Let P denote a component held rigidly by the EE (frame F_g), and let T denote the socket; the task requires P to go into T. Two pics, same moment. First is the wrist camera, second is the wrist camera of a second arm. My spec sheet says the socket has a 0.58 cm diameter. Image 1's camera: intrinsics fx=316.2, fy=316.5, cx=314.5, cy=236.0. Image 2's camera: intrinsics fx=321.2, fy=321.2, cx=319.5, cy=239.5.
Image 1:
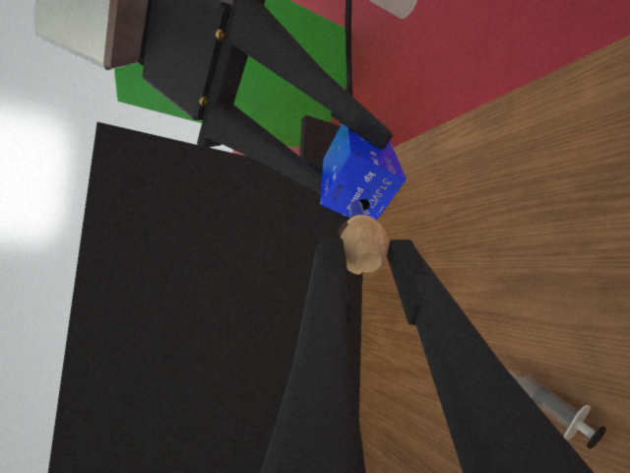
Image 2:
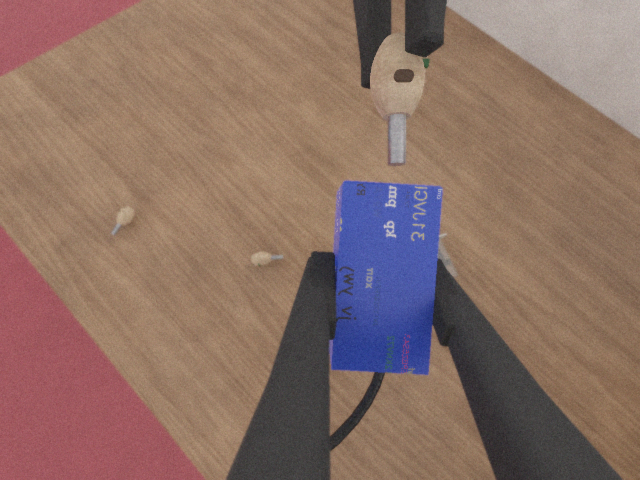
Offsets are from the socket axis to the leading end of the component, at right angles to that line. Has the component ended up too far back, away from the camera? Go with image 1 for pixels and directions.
No
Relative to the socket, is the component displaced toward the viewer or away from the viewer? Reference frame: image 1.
Toward the viewer
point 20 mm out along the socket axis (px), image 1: (367, 232)
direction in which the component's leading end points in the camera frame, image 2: [0.00, 1.00, 0.02]
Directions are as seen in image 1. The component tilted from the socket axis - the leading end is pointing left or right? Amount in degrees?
left, 3.5°
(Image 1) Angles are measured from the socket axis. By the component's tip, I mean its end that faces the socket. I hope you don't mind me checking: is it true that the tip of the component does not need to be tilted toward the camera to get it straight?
No
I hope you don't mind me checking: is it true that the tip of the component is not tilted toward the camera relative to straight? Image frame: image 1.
Yes
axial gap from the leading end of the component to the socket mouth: 7.1 mm
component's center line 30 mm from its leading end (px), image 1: (365, 250)
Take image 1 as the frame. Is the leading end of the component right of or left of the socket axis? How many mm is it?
left, 3.3 mm
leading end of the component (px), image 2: (396, 164)
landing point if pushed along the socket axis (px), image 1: (354, 197)
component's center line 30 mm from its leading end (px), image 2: (396, 62)
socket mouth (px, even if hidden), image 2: (395, 190)
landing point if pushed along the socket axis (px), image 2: (394, 188)
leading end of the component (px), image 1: (355, 206)
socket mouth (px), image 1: (363, 204)
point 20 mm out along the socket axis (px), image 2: (399, 125)
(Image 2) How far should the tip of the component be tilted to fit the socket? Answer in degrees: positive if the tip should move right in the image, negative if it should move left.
-3.7°
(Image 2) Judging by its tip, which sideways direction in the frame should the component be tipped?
Left
